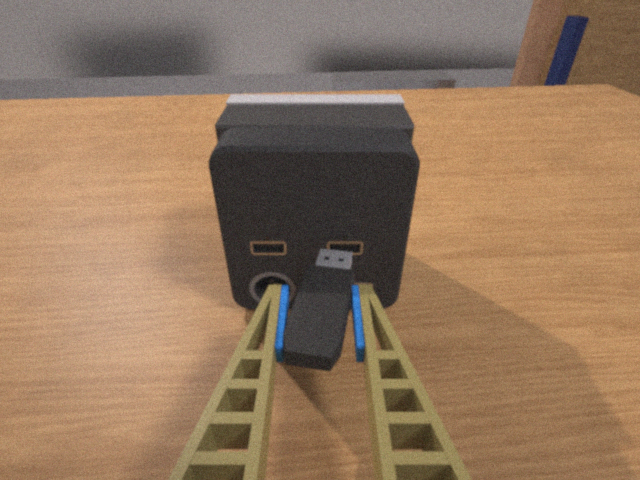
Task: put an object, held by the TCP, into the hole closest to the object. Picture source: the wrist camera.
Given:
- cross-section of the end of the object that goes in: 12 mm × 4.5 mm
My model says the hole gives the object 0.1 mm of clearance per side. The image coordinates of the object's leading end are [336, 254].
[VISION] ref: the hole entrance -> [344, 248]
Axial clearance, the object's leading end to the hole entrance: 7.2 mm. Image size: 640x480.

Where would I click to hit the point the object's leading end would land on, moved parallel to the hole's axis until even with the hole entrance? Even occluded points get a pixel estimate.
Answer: [335, 243]
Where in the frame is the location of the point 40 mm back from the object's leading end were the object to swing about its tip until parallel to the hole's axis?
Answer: [340, 340]
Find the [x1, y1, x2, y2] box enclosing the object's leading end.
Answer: [320, 248, 352, 261]
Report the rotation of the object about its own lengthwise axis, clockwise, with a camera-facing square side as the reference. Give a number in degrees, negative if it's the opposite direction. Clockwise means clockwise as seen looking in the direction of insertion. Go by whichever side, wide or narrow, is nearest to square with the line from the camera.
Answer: -11
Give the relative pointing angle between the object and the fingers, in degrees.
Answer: 11 deg
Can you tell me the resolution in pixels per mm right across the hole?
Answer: 2.6
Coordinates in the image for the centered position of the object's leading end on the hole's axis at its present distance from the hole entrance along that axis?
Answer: [345, 259]
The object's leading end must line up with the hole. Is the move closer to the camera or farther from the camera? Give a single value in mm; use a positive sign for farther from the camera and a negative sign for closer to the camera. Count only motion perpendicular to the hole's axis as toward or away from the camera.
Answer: 3
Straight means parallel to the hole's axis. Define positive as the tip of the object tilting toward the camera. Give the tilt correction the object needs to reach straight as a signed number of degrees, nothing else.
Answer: 3
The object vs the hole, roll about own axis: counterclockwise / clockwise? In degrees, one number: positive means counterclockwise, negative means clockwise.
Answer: 0
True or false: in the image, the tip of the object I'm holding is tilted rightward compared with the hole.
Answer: True
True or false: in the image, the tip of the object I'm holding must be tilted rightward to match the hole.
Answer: False
